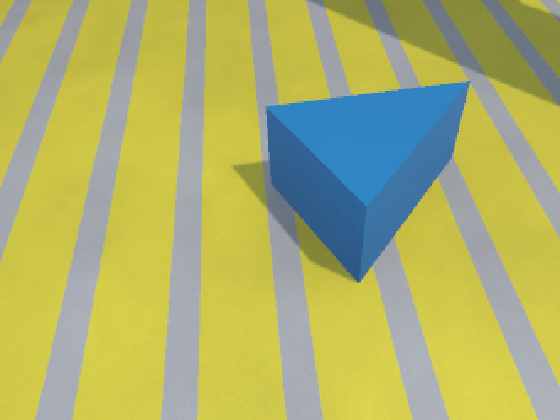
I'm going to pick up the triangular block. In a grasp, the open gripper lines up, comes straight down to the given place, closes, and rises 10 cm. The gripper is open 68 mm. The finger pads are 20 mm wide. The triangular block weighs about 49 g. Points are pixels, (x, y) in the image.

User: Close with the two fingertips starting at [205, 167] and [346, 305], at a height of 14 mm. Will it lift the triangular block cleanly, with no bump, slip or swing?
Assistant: No.
